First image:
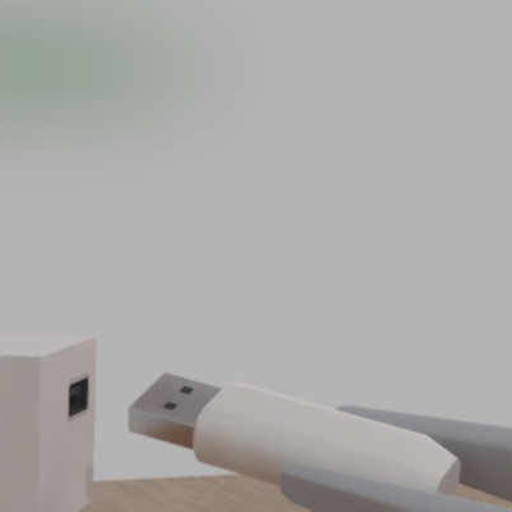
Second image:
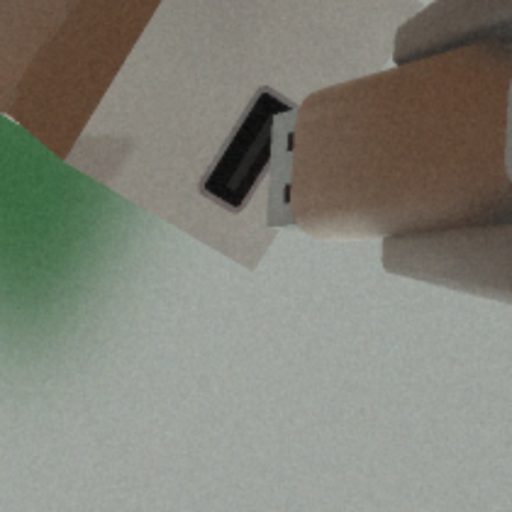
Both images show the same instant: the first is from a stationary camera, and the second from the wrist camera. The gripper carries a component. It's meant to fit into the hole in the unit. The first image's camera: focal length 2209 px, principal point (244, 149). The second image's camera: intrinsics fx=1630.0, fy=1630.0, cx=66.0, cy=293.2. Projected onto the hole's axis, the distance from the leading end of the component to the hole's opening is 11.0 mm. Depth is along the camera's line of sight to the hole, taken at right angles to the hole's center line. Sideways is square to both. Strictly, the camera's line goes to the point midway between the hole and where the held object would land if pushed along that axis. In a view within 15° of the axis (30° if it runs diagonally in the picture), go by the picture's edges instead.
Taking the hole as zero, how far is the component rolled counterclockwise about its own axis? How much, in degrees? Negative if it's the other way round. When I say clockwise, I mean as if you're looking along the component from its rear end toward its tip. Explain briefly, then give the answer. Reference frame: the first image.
Across its tip, its midline runs from (146, 389) to (146, 413)
Matched to the hole, that would run from (149, 387) to (143, 415)
So it's rolled about 24° counterclockwise
So: 24
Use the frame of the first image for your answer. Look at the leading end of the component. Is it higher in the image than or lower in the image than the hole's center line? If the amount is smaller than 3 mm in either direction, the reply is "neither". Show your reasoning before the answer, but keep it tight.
Tip at (146, 401), hole at (78, 397)
Gap along the axis ≈ 11.0 mm
Pushed straight in, it lands at (78, 398)
Its miss has a component of 1.3 px down in the image
Scale that way ≈ 6.36 px/mm
Offset = 1.3 / 6.36 = 0.2 mm
So: neither
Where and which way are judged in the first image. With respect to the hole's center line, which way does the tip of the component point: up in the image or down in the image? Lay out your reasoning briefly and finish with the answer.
Tip at (146, 401)
50 mm back along its center line: (441, 486)
If it were straight, that would be at (464, 414)
The difference has a component of 71.3 px down in the image
At about 6.67 px/mm, that's 71.3 / 6.67 = 10.7 mm
Its rear end leans asin(10.7 / 50) = 12° that way, so its tip points up in the image
So: Up
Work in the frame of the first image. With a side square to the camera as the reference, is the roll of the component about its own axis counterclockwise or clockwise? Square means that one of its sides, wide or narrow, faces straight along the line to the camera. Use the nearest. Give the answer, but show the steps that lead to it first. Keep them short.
Across its tip, its midline runs from (146, 389) to (146, 413)
Square to the camera, that would run from (150, 387) to (142, 415)
So it's rolled about 36° counterclockwise
So: Counterclockwise
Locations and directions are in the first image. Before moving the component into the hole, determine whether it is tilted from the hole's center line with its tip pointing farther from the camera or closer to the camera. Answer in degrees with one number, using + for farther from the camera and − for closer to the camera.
13
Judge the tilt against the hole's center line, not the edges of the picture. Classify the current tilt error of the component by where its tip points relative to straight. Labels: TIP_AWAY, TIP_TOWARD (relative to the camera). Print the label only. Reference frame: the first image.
TIP_AWAY
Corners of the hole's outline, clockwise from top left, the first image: (69, 385), (88, 376), (87, 408), (68, 418)
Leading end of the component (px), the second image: (288, 173)
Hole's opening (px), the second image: (250, 150)
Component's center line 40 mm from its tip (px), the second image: (474, 140)
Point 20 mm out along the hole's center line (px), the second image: (326, 196)
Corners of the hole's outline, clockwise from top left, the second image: (263, 90), (298, 112), (237, 208), (202, 187)
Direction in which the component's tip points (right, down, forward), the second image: [-0.25, -0.01, 0.97]
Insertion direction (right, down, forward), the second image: [-0.28, -0.31, 0.91]
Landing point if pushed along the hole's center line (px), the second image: (248, 149)
